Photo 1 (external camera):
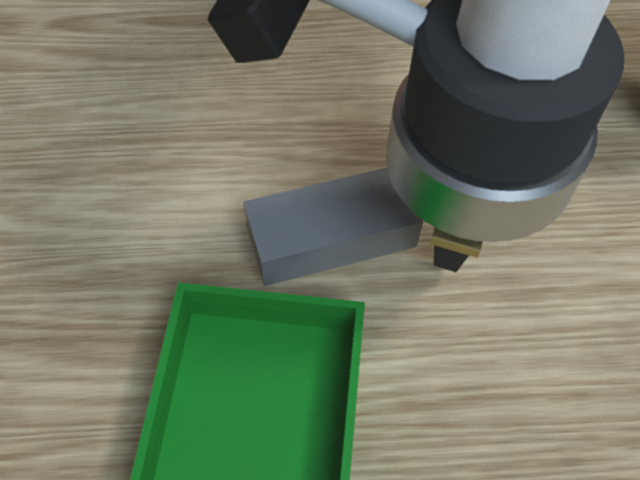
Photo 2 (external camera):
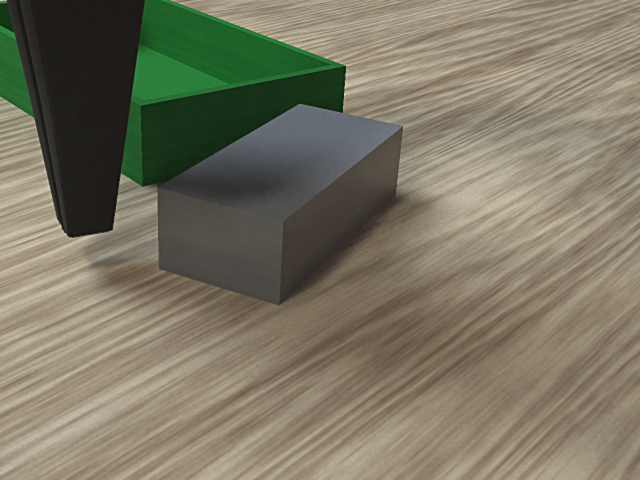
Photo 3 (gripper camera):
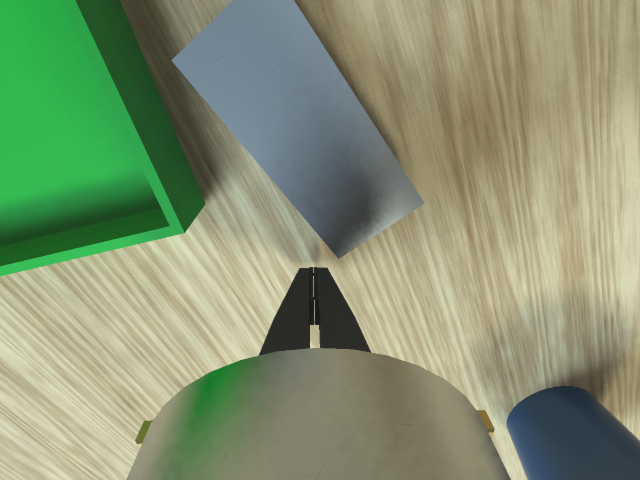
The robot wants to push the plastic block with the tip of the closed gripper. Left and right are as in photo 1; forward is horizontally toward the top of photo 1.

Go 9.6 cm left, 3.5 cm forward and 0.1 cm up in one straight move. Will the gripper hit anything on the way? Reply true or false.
true
